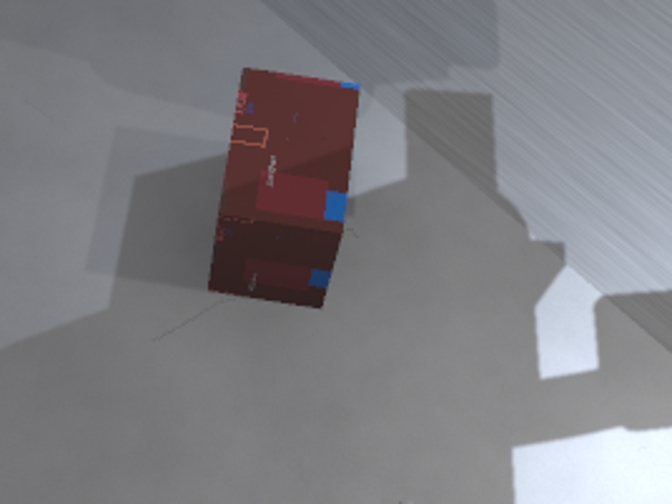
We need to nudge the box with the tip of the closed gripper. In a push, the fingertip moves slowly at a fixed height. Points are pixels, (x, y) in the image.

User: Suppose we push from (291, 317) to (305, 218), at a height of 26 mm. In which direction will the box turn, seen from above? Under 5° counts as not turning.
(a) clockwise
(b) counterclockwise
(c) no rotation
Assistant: b
